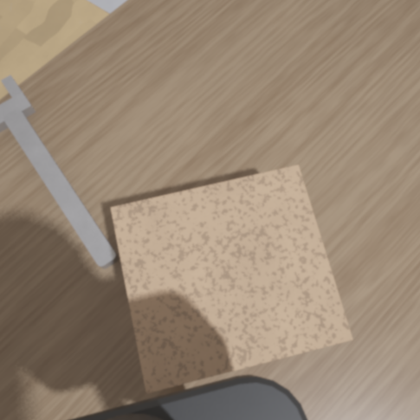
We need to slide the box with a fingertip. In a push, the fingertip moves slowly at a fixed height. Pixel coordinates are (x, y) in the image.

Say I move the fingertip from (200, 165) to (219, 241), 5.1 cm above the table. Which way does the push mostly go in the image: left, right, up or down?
down

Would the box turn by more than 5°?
No.
